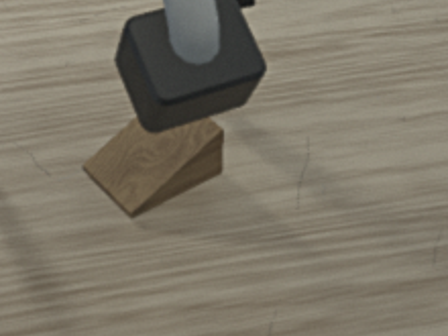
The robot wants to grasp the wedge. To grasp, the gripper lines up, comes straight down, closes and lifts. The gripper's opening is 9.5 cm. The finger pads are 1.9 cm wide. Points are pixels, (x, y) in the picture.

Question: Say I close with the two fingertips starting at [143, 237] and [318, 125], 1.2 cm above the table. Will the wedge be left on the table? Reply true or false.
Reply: true
